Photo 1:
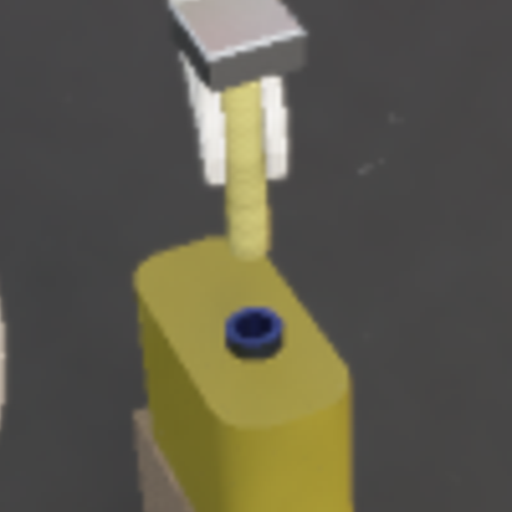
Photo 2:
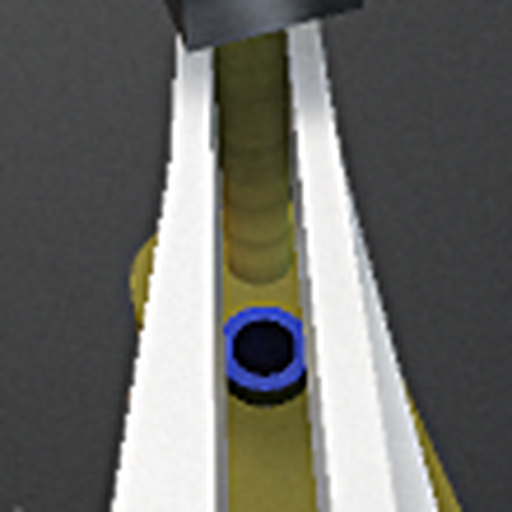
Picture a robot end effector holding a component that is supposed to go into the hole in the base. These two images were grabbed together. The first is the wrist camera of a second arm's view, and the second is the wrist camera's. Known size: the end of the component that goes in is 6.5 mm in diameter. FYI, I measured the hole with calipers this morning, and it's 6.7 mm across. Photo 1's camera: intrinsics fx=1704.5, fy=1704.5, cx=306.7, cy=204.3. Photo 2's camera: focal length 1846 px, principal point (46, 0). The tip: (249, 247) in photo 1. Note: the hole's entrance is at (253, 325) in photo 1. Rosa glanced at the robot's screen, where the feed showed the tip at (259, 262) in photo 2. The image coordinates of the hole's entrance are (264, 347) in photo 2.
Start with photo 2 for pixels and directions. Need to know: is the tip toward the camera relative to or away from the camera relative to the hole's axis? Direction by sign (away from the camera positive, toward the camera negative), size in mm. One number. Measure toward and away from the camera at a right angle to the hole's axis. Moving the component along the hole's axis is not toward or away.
0.0
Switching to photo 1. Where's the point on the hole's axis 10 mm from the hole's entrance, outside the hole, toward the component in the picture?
(251, 278)
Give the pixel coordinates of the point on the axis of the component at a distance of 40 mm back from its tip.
(237, 45)
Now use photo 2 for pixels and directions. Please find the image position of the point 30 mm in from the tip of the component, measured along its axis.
(249, 45)
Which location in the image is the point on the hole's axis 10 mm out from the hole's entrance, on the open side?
(261, 296)
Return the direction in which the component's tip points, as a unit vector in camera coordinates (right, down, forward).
[0.11, 0.72, 0.69]
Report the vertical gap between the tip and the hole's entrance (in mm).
16.4 mm
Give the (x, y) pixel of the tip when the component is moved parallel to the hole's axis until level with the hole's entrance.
(263, 347)
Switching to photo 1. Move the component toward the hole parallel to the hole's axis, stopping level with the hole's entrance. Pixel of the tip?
(254, 325)
